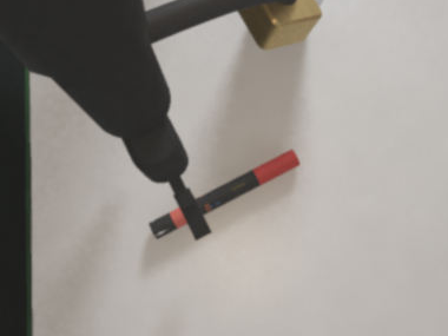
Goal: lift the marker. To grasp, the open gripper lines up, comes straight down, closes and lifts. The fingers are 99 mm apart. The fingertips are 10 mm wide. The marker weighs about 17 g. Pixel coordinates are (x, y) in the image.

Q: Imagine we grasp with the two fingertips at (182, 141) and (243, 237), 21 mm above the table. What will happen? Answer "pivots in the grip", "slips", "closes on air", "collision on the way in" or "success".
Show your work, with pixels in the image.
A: Way in: clear.
Between the pads: nothing. They close 5 mm short of it.
Answer: closes on air
